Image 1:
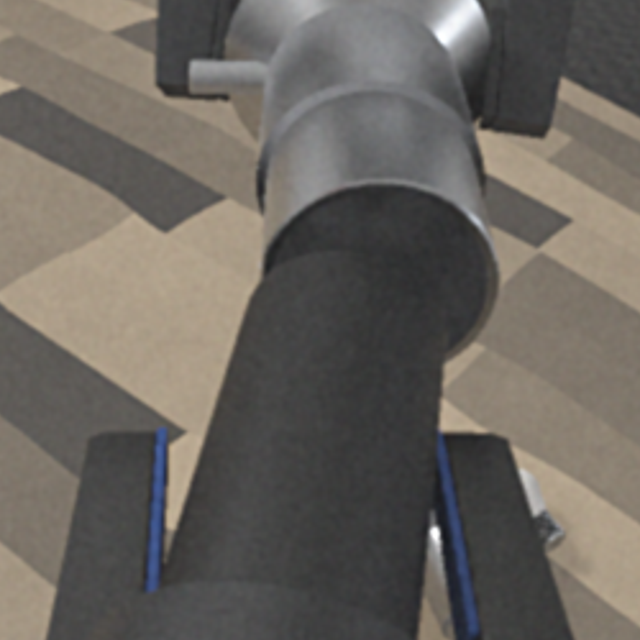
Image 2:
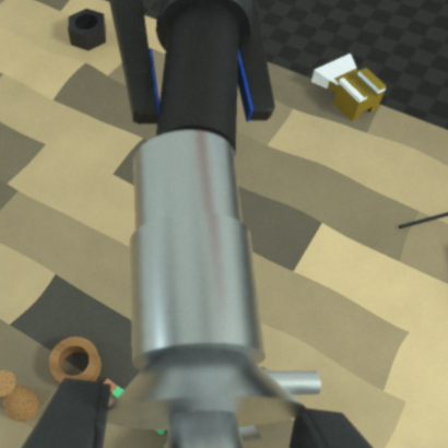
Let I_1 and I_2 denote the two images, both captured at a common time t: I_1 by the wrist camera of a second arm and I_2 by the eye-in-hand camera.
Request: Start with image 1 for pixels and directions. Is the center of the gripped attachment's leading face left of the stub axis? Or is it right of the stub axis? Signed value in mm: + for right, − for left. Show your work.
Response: Leading end at (380, 287), stub at (344, 337)
Gap along the axis ≈ 5.6 mm
Pushed straight on, it lands at (375, 316)
Its miss has a component of 27.4 px right
Scale that way ≈ 9.34 px/mm
Offset = 27.4 / 9.34 = 2.9 mm
=> 2.9
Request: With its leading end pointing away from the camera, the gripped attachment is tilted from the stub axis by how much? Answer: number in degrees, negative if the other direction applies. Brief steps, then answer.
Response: Leading end at (380, 287)
50 mm back along its center line: (363, 105)
If it were straight, that would be at (409, 99)
The difference has a component of 12.5 px farther from the camera
At about 6.01 px/mm, that's 12.5 / 6.01 = 2.1 mm
Its back end leans asin(2.1 / 50) = 2° that way, so its leading end points closer to the camera
=> -2
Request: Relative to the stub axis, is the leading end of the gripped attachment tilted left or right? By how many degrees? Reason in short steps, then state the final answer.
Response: Leading end at (380, 287)
50 mm back along its center line: (363, 105)
If it were straight, that would be at (409, 99)
The difference has a component of 44.6 px left
At about 6.8 px/mm, that's 44.6 / 6.8 = 6.6 mm
Its back end leans asin(6.6 / 50) = 8° that way, so its leading end points right
=> Right, 8 deg
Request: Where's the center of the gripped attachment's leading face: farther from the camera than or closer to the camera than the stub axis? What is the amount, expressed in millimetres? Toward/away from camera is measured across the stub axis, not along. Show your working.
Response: Image 1: leading end at (380, 287), stub at (344, 337)
Image 2: leading end at (183, 159), stub at (194, 152)
Let g be the gap along the axis, d the offset away from image 1's camera, and s the offset to the right in image 1
s ≈ 2.9 mm
In image 1 it looks 6.2 mm out along the axis: 0.61 g - 0.79 d + 0.02 s = 6.2
In image 2 it looks 2.3 mm out along the axis: 0.79 g + 0.61 d - 0.03 s = 2.3
Solving: g = 5.7 mm, d = -3.4 mm
=> Closer, 3.4 mm
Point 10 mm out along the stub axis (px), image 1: (354, 285)
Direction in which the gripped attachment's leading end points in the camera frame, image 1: [-0.06, 0.70, -0.71]
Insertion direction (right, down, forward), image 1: [-0.20, 0.71, -0.67]
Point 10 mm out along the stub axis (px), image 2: (192, 182)
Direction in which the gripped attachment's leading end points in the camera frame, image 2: [-0.02, -0.90, 0.44]
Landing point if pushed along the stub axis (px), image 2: (184, 143)
